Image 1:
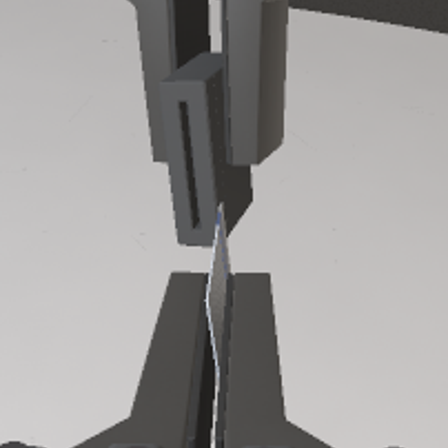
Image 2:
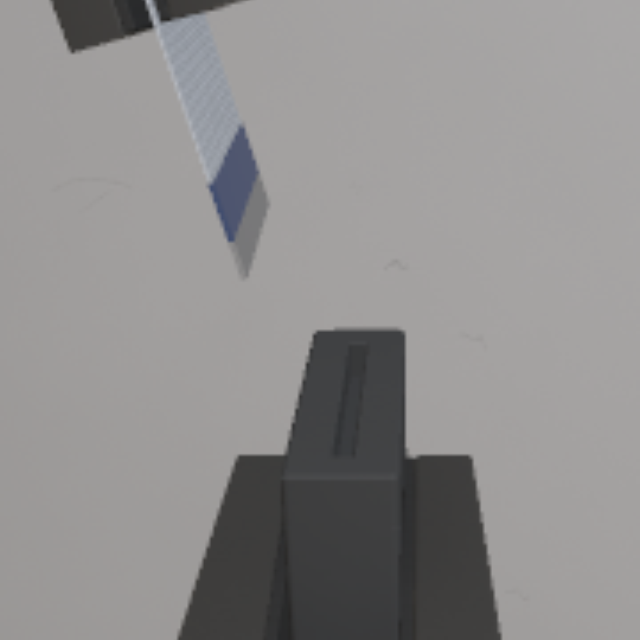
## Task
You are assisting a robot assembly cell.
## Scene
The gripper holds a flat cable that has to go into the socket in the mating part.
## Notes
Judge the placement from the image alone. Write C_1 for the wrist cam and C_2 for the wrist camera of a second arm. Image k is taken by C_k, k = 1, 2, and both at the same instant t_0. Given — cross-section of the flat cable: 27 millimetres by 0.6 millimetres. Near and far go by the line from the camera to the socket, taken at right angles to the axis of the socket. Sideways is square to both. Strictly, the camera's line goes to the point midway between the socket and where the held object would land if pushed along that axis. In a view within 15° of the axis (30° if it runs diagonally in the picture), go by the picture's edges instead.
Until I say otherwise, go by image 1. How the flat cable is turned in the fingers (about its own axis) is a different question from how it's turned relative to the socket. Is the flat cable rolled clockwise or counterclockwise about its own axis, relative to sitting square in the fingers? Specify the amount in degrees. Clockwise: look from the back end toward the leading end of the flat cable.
6° counterclockwise
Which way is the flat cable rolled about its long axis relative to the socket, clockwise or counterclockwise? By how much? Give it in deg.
2° counterclockwise
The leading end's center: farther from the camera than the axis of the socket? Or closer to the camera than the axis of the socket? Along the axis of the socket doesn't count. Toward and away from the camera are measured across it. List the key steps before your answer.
Image 1: leading end at (228, 266), socket at (189, 168)
Image 2: leading end at (256, 238), socket at (350, 392)
Let g be the gap along the axis, d the offset away from image 1's camera, and s the offset to the right in image 1
s ≈ 18.3 mm
In image 1 it looks 8.8 mm out along the axis: 0.51 g + 0.85 d - 0.09 s = 8.8
In image 2 it looks 16.5 mm out along the axis: 0.92 g + 0.28 d + 0.26 s = 16.5
Solving: g = 11.0 mm, d = 5.7 mm
So: farther
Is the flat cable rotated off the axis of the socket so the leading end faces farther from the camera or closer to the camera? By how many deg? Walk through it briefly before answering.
Leading end at (228, 266)
30 mm back along its center line: (220, 349)
If it were straight, that would be at (173, 353)
The difference has a component of 27.1 px closer to the camera
At about 4.6 px/mm, that's 27.1 / 4.6 = 5.9 mm
Its back end leans asin(5.9 / 30) = 11° that way, so its leading end points farther from the camera
So: 11° farther
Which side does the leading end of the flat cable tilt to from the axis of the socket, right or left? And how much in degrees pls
11° left
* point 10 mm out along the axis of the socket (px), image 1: (171, 187)
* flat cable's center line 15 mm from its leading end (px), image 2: (211, 105)
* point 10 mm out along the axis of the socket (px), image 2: (347, 293)
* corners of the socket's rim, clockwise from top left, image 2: (349, 341), (366, 341), (351, 455), (331, 455)
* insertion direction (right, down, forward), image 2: [0.00, 0.89, 0.46]
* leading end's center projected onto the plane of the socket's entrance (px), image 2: (261, 335)
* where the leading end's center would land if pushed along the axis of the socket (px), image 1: (245, 241)
